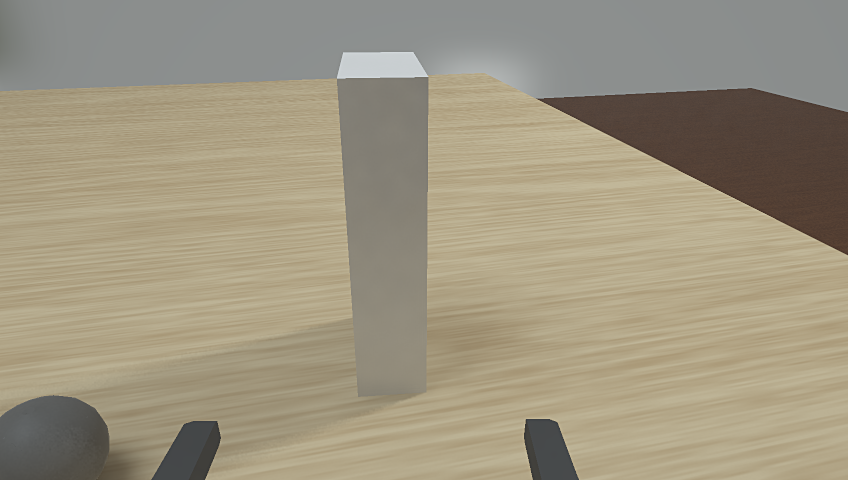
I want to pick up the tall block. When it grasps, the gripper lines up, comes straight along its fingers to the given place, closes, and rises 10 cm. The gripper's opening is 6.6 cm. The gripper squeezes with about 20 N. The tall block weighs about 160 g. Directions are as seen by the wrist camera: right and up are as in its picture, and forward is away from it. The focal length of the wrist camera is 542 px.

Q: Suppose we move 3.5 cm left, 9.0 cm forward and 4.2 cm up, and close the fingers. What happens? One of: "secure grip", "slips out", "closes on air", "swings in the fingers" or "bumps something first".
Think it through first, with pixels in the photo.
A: Open fingertips: [215, 237] and [388, 236]
Their height above the table: 5.8 cm
Way in: a finger hits the tall block at [386, 271].
Answer: bumps something first
